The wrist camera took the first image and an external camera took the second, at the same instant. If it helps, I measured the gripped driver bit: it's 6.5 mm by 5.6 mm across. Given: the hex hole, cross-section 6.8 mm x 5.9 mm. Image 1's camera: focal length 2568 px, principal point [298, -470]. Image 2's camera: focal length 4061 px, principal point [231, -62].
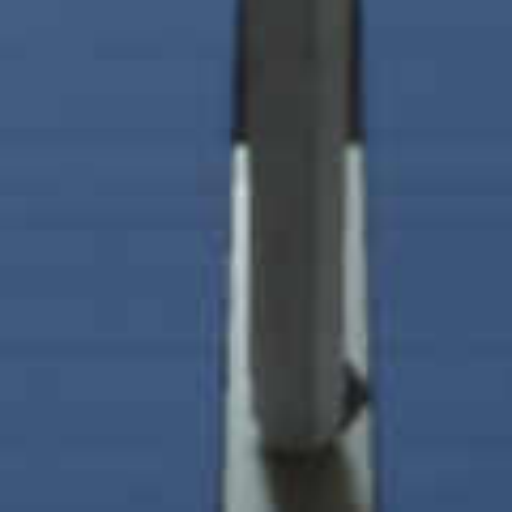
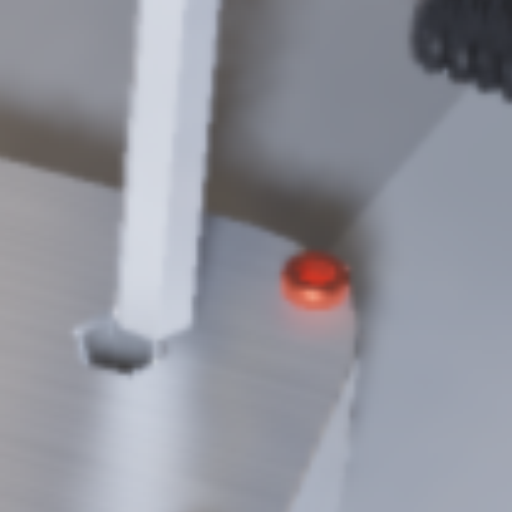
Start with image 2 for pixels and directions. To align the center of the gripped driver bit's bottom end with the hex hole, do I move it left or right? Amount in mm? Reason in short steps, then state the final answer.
Lower end at [153, 316], hex hole at [121, 341]
Gap along the axis ≈ 0.6 mm
Pushed straight in, it lands at [152, 321]
Its miss has a component of 29.3 px right
Scale that way ≈ 12.65 px/mm
Offset = 29.3 / 12.65 = 2.3 mm
=> left, 2.3 mm
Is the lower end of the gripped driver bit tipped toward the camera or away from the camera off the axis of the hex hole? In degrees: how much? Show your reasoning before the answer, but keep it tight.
If it were straight, the gripped driver bit would be seen about 47° from end-on
It's seen about 48° from end-on
Its back end leans 48 - 47 = 1° away from the camera, so its lower end points toward the camera
=> toward, 1°
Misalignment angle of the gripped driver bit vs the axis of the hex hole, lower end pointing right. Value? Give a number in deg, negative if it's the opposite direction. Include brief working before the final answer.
Lower end at [153, 316]
20 mm back along its center line: [168, 122]
If it were straight, that would be at [167, 123]
The difference has a component of 0.3 px right
At about 13.12 px/mm, that's 0.3 / 13.12 = 0.0 mm
Its back end leans asin(0.0 / 20) = 0° that way
=> 0
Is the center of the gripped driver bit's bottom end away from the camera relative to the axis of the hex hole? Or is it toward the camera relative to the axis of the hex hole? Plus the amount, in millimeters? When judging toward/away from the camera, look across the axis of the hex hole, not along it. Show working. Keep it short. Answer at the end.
Image 2: lower end at [153, 316], hex hole at [121, 341]
Image 1: lower end at [296, 422], hex hole at [318, 394]
Let g be the gap along the axis, d the offset away from image 2's camera, and s the offset to the right in image 2
s ≈ 2.3 mm
In image 2 it looks 2.2 mm out along the axis: 0.73 g + 0.69 d = 2.2
In image 1 it looks -1.8 mm out along the axis: 0.7 g - 0.69 d - 0.2 s = -1.8
Solving: g = 0.6 mm, d = 2.6 mm
=> away, 2.6 mm
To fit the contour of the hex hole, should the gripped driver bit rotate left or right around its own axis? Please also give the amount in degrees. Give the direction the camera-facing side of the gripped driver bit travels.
right, 6°
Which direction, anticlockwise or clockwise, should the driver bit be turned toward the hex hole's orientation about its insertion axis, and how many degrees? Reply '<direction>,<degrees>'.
anticlockwise,6
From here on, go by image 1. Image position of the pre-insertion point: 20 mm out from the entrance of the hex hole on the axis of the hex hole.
[319, 169]
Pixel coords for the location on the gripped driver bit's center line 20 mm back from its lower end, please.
[296, 196]
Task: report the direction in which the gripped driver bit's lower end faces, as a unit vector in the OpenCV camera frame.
[0.00, 0.89, 0.46]
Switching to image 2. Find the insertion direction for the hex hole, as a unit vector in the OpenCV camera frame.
[-0.07, 0.79, 0.61]
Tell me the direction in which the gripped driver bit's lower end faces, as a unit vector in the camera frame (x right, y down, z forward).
[-0.07, 0.79, 0.60]
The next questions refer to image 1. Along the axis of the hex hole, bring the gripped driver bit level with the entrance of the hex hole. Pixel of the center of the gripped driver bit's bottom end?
[296, 428]
